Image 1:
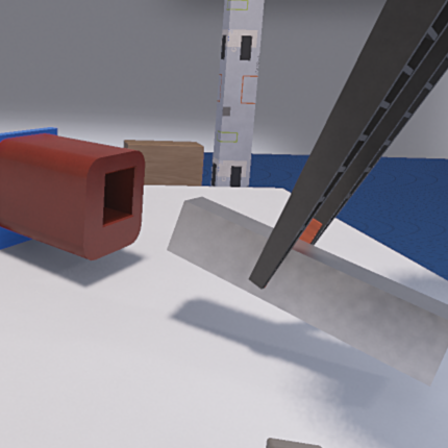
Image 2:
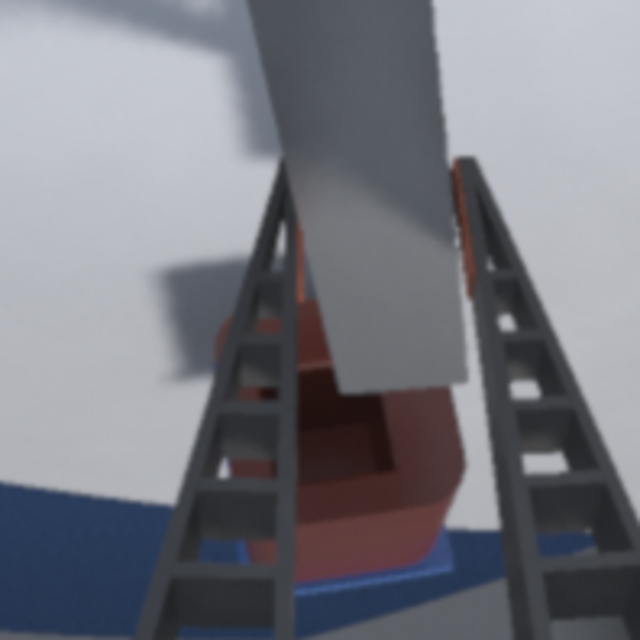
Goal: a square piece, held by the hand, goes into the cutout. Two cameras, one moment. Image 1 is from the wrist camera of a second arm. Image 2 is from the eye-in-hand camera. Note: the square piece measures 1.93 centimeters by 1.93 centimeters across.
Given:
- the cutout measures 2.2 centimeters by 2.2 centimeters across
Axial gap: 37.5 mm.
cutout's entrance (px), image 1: [120, 195]
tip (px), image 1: [184, 222]
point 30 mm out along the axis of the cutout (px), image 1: [182, 211]
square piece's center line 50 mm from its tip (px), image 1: [326, 290]
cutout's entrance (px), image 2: [325, 421]
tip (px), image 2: [403, 336]
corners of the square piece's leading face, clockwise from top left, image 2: [341, 291], [461, 281], [469, 383], [341, 393]
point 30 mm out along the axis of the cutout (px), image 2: [328, 363]
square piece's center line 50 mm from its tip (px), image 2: [366, 112]
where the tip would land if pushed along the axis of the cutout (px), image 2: [389, 412]
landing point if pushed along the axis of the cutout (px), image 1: [103, 200]
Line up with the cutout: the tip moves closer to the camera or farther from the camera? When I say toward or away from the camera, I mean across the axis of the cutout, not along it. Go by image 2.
closer
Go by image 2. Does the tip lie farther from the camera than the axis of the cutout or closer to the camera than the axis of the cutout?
farther
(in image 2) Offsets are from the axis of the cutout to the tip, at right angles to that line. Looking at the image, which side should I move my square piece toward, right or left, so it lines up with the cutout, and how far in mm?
Left, 11.2 mm
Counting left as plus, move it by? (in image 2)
11.2 mm
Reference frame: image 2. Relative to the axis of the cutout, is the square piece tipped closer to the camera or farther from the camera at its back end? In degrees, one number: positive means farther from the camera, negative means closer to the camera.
+11
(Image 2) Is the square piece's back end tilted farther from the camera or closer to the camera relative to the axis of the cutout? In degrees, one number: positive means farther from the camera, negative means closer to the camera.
+11
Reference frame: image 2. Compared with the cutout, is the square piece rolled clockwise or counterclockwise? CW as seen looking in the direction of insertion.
clockwise
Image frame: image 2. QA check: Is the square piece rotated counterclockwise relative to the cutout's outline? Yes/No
No
